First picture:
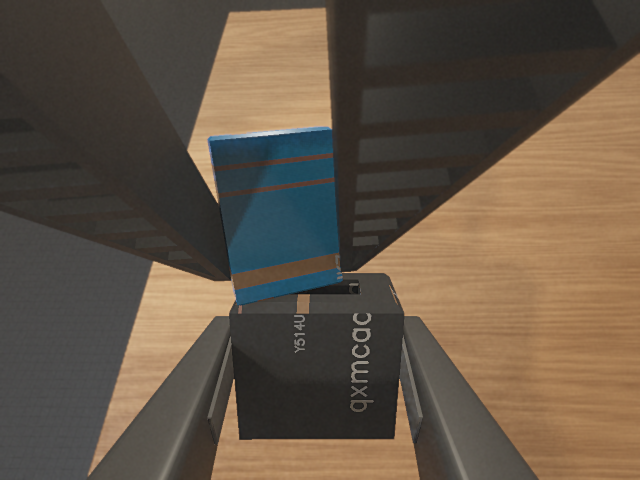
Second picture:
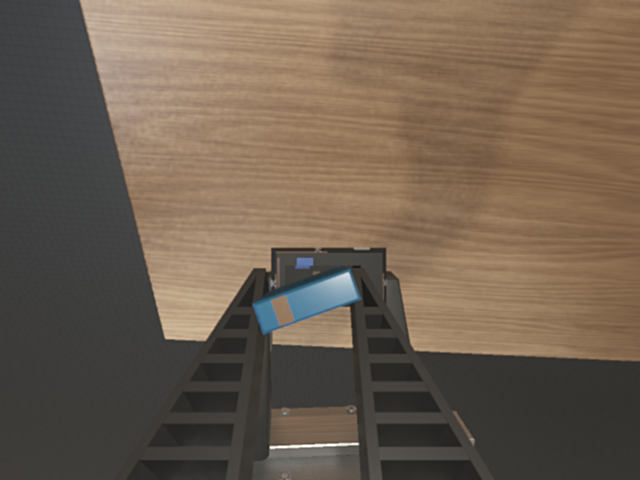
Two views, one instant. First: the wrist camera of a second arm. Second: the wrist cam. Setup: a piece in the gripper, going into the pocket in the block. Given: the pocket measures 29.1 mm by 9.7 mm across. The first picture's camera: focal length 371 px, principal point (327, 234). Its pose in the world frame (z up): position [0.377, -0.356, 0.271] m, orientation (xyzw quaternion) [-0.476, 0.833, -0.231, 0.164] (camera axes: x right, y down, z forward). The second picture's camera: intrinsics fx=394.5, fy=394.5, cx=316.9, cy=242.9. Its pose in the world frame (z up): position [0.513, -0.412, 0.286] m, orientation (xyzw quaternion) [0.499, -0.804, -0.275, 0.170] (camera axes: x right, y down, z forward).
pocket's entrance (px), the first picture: (308, 286)
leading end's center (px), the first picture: (288, 288)
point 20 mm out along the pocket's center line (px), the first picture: (307, 217)
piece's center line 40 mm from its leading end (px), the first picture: (269, 135)
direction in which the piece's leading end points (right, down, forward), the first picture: [0.08, 0.95, 0.31]
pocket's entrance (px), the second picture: (323, 278)
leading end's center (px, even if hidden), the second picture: (309, 288)
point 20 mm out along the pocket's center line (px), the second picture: (329, 281)
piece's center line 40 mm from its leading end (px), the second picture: (306, 301)
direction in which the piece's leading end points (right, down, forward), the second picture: [0.00, 0.03, 1.00]
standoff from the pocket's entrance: 1.3 mm
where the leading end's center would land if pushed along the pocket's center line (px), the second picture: (309, 288)
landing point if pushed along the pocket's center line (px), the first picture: (288, 292)
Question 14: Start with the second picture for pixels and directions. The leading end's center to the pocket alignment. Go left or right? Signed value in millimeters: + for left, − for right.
-5.2
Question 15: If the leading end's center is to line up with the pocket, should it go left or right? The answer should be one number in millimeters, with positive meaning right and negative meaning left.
5.2
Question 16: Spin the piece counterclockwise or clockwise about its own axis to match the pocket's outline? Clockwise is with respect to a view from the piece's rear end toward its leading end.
clockwise
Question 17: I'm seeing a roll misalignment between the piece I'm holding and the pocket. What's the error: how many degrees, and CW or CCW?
20° CCW
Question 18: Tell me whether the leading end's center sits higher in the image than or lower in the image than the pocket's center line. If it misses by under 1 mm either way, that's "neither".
lower
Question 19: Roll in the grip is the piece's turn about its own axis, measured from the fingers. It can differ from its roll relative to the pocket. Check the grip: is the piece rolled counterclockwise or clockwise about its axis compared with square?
counterclockwise
